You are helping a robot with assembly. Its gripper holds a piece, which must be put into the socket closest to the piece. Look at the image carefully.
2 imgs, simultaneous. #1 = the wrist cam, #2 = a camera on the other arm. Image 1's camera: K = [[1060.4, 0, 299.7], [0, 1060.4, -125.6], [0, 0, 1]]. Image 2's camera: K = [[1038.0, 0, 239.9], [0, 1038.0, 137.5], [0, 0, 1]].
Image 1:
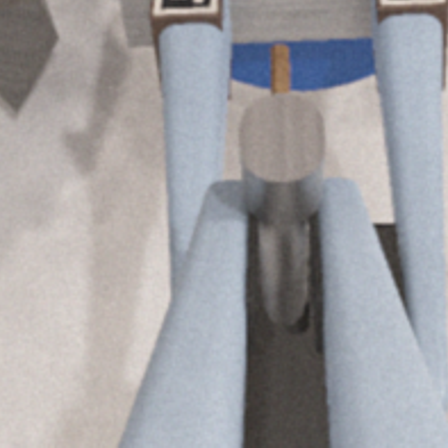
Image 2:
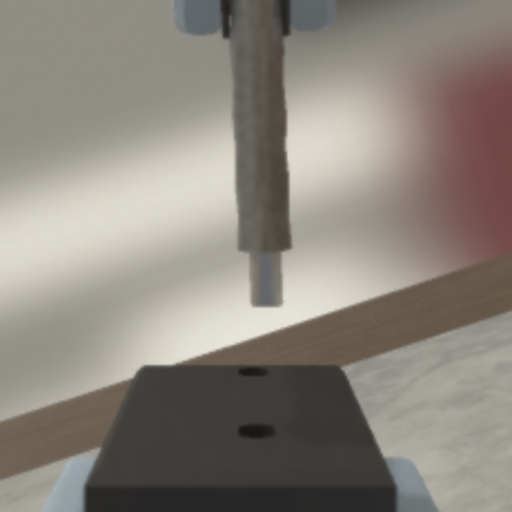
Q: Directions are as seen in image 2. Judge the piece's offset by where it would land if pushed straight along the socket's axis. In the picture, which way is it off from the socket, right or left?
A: right

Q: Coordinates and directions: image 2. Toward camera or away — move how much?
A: 3.6 mm toward the camera.

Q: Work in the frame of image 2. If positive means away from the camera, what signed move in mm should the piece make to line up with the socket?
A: -3.6 mm

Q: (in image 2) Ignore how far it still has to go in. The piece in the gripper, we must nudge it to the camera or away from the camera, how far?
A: To the camera, 3.6 mm.

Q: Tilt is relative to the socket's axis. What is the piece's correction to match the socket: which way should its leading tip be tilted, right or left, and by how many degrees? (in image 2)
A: Left, 2 degrees

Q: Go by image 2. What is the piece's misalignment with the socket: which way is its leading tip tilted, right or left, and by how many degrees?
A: Right, 2 degrees

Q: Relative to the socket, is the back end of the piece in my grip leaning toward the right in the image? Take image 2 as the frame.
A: No
